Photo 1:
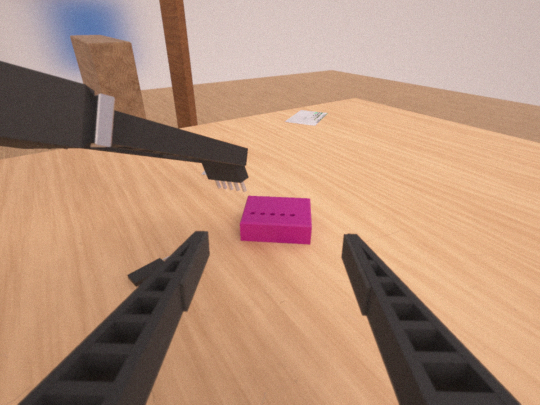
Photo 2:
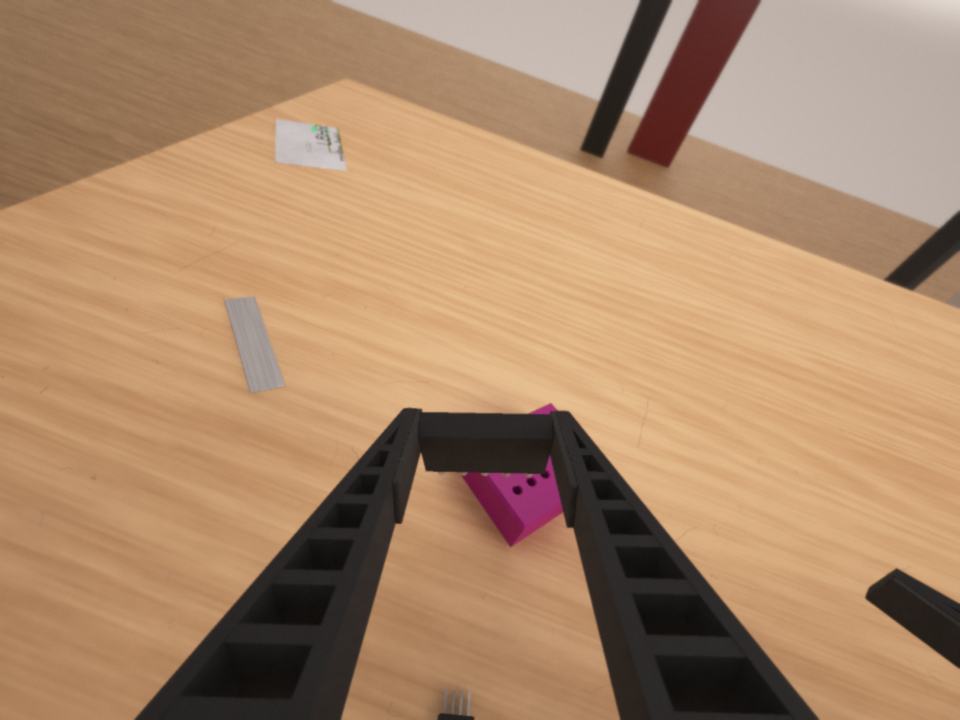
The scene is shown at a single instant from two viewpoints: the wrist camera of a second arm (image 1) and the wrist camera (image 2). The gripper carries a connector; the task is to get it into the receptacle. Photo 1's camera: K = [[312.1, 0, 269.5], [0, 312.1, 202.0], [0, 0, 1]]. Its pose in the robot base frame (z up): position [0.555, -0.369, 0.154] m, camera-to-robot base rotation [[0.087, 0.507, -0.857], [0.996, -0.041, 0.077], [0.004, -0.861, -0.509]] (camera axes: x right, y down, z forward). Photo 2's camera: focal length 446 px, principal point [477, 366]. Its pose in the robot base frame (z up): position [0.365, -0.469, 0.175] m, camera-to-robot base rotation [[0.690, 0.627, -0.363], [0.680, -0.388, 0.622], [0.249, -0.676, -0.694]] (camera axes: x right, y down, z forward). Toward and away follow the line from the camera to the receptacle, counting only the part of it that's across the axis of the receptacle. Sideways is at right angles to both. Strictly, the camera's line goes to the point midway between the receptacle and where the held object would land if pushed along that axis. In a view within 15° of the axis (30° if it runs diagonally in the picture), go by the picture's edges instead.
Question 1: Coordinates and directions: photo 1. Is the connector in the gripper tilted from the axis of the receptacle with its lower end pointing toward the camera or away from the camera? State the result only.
Toward
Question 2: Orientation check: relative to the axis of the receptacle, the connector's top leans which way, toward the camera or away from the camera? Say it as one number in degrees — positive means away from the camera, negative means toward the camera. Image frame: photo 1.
+5
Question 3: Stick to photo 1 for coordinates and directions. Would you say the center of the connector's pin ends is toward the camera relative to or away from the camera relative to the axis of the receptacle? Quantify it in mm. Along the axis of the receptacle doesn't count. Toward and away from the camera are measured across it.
Away, 12.0 mm
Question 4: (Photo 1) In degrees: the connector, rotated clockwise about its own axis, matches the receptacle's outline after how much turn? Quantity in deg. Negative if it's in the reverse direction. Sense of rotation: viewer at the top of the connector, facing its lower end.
-36
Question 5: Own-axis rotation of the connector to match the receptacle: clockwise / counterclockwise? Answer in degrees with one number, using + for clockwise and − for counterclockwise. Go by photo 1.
-36
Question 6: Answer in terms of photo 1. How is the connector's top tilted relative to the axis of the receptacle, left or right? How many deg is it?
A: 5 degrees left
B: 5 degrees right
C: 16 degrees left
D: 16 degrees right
C
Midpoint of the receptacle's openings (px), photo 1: [272, 213]
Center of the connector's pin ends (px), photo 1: [231, 189]
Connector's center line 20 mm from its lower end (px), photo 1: [223, 166]
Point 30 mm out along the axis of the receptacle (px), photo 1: [272, 180]
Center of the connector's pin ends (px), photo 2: [484, 472]
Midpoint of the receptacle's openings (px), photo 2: [544, 473]
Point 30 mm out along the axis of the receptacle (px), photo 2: [572, 433]
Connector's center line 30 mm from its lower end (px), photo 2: [485, 433]
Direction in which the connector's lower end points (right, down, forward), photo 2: [0.01, 0.59, 0.81]
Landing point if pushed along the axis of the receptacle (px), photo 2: [473, 493]
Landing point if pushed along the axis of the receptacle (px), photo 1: [232, 207]
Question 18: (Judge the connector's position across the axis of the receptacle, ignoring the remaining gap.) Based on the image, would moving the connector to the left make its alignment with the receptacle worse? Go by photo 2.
Yes
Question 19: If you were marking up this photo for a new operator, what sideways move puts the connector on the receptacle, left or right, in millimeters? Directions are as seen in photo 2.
Right, 20.3 mm
